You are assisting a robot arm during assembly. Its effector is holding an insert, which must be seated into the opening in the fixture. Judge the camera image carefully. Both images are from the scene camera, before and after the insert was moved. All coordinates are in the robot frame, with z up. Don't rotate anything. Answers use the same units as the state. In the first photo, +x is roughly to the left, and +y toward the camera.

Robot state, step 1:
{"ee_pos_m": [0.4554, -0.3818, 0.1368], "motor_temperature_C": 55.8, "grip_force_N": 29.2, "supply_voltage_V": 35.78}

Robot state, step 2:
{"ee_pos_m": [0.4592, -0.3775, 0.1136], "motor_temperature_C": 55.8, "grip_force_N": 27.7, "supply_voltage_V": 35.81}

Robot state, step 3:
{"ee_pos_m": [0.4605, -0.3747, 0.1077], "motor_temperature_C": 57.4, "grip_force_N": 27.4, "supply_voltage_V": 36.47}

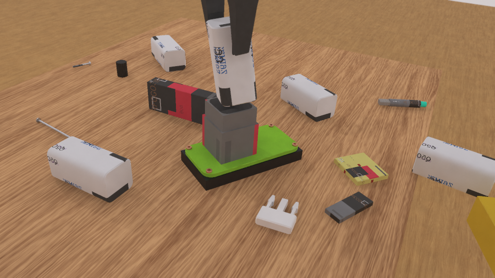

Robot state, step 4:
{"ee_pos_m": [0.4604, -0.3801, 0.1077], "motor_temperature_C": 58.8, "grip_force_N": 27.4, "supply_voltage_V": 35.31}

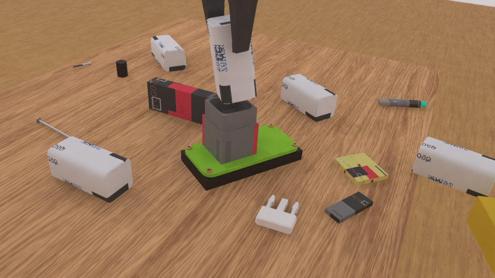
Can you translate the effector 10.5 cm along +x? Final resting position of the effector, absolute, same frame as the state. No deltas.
[0.5654, -0.3801, 0.1077]
